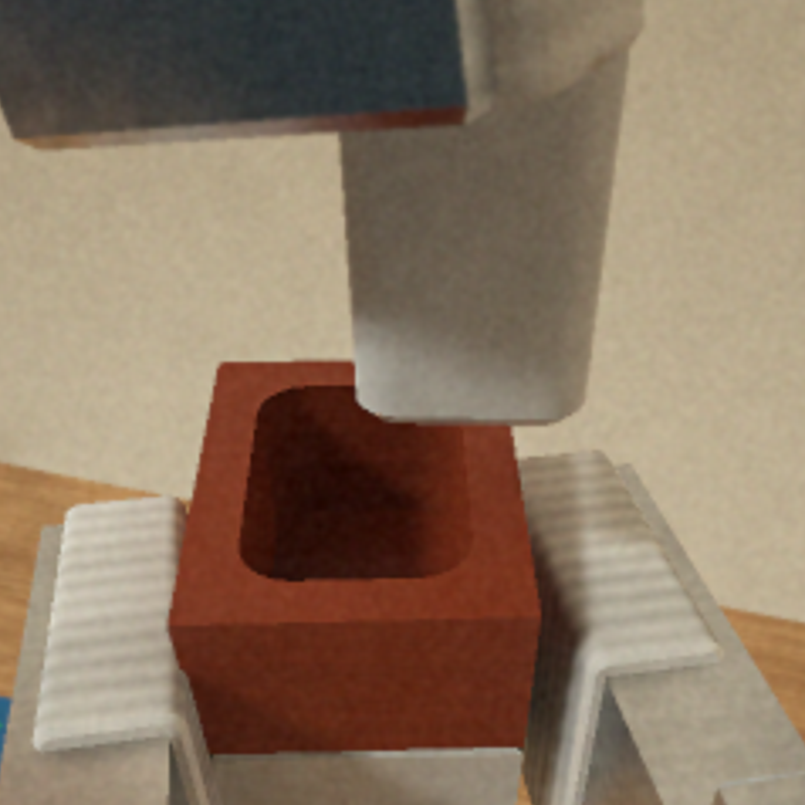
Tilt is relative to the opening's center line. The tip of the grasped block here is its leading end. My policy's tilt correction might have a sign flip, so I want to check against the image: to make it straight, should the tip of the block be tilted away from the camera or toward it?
The tip should be tilted away from the camera.

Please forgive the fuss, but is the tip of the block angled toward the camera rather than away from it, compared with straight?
Yes

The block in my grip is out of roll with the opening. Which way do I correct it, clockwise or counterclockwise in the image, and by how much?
Counterclockwise, by 5.2°.

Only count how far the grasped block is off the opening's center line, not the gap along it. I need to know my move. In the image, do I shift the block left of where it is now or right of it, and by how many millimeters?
Left of it, 8.0 mm
